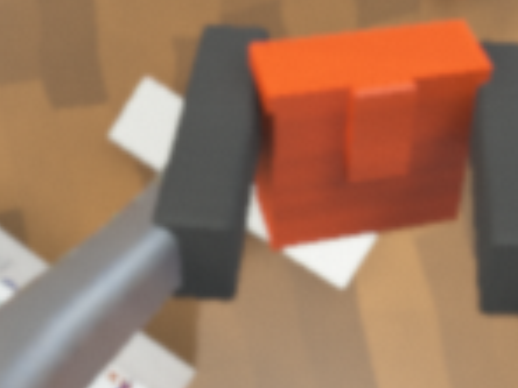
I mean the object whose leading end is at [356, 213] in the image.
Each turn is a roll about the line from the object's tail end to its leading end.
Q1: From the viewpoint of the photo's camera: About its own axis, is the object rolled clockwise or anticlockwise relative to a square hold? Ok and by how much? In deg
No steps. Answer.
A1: Anticlockwise, 19°
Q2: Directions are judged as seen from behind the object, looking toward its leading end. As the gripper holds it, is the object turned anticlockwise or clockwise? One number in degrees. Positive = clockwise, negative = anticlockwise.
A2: -19
